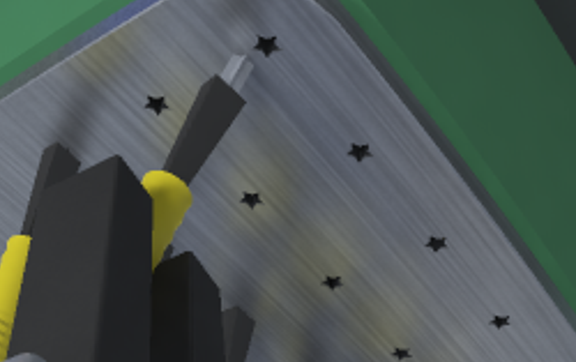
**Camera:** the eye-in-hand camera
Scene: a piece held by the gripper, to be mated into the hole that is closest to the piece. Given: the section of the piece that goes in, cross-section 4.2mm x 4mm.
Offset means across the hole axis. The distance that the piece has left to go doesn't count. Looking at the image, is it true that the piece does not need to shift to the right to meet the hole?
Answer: No
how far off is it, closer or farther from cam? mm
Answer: farther, 4 mm
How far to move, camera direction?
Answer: 4 mm toward the camera.
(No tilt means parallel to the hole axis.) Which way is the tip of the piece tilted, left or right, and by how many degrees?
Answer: Right, 12 degrees
